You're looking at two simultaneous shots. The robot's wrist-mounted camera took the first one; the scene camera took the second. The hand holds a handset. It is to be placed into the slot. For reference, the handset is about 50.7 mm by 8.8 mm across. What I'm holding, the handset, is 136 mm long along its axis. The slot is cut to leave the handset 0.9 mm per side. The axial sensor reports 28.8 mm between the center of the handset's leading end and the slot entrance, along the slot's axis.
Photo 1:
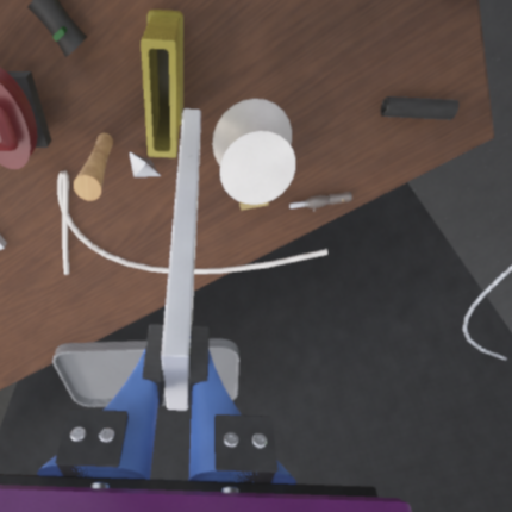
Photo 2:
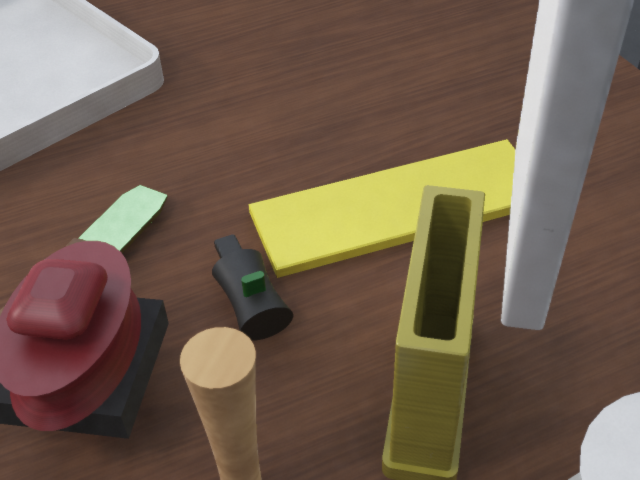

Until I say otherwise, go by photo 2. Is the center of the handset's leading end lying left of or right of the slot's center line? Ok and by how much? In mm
Right, 18.9 mm
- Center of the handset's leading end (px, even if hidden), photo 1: (191, 155)
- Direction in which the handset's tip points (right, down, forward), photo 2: [0.09, 0.56, 0.82]
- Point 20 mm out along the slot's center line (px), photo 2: (450, 206)
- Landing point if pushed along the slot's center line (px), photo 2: (511, 312)
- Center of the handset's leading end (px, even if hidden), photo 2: (528, 230)

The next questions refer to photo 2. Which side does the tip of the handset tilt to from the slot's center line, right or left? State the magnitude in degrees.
Right, 1°
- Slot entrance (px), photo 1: (160, 104)

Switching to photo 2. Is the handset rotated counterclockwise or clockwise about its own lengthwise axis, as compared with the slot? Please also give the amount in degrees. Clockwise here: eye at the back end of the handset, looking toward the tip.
0°

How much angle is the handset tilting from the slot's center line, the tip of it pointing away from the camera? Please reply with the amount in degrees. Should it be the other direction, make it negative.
+11

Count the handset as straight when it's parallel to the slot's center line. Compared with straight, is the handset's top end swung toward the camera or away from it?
The top end is swung toward the camera.

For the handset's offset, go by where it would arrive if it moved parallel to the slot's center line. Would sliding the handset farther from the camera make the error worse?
No

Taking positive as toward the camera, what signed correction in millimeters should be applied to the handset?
-13.9 mm
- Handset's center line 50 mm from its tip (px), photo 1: (187, 220)

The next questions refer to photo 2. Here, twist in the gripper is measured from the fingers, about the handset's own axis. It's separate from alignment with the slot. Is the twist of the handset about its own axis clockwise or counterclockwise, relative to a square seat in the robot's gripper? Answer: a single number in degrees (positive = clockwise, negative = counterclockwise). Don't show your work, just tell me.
0
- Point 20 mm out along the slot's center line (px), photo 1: (157, 118)
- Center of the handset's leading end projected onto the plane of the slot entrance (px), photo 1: (192, 133)
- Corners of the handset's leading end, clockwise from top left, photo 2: (518, 145), (551, 148), (540, 329), (503, 324)
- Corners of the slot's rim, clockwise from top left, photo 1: (148, 48), (168, 49), (170, 152), (153, 151)
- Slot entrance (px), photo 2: (444, 261)

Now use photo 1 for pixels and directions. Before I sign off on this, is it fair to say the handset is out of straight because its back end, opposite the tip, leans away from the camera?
Yes

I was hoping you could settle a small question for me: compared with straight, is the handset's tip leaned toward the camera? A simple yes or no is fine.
Yes

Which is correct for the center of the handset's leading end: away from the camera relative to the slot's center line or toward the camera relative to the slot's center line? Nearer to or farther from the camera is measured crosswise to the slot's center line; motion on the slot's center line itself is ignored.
Away

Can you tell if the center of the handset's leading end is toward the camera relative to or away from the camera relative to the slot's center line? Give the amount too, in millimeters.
Away, 12.3 mm
